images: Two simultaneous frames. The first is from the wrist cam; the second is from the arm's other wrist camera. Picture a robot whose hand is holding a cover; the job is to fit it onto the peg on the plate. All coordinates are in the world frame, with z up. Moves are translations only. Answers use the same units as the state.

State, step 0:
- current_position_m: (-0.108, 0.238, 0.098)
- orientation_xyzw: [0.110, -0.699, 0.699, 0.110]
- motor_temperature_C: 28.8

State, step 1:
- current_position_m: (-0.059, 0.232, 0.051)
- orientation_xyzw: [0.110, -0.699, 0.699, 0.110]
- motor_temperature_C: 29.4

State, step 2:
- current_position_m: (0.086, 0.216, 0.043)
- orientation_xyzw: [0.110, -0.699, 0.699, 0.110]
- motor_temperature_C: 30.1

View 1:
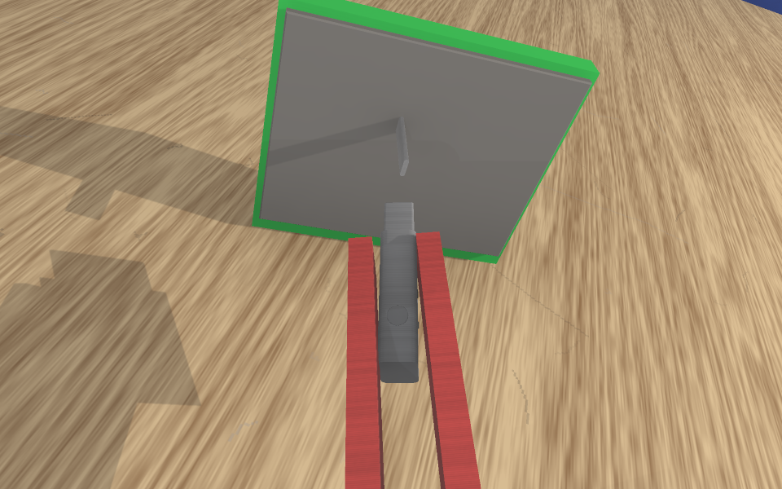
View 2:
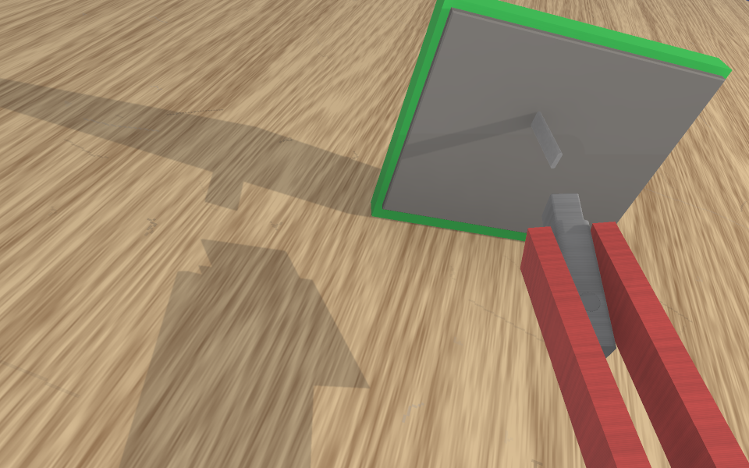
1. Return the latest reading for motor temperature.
30.1 C
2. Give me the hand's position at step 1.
(-0.059, 0.232, 0.051)
